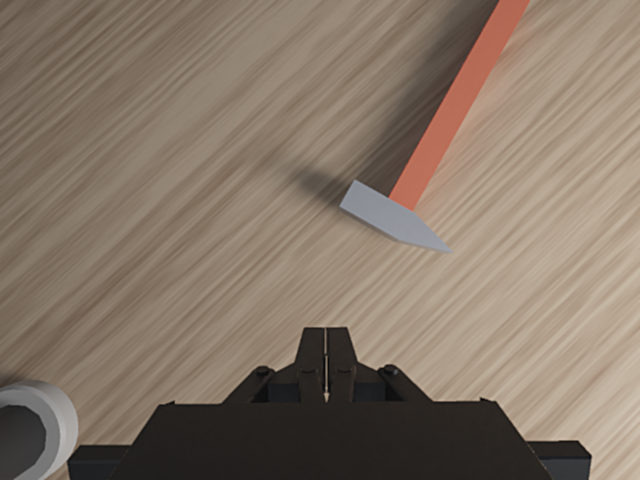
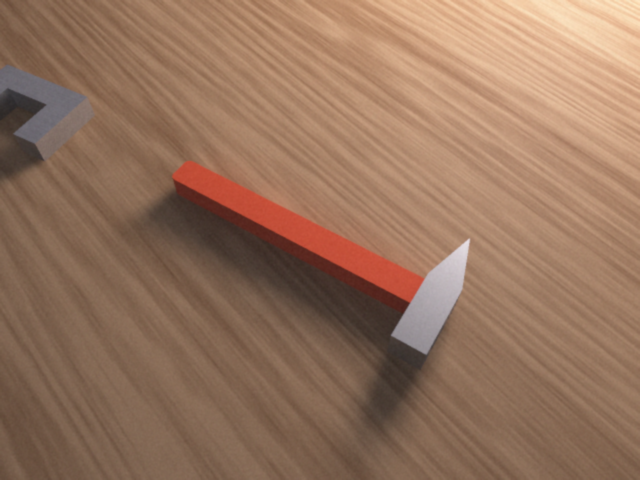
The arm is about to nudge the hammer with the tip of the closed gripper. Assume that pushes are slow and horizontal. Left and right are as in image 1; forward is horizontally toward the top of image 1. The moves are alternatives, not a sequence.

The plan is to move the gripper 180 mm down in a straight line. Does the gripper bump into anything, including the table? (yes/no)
no

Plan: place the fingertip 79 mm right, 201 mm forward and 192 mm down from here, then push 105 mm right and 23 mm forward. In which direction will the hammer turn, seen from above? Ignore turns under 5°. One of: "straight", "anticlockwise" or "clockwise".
clockwise

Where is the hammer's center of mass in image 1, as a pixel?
[396, 203]

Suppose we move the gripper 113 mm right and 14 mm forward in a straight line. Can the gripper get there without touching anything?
Yes.

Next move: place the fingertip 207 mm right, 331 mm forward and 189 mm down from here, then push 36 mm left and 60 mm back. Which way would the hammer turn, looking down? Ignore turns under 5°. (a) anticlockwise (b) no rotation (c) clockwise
b
